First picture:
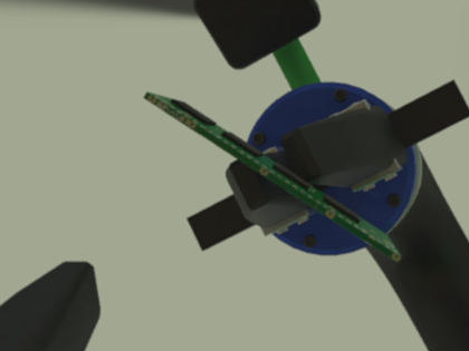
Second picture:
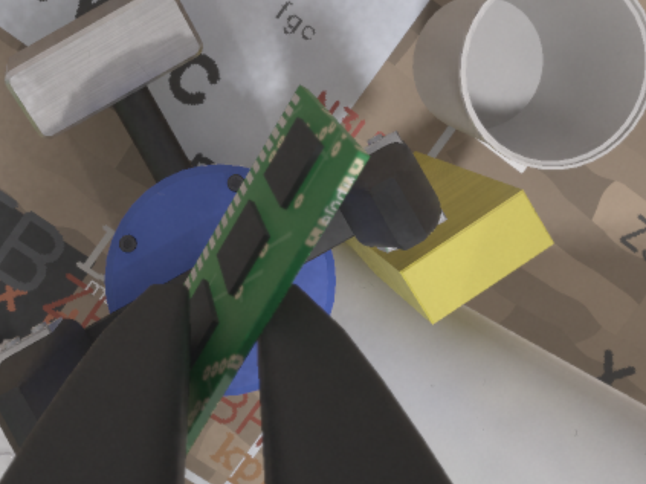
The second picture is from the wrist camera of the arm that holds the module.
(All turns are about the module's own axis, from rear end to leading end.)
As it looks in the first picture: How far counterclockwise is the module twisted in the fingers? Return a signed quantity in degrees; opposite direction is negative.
29
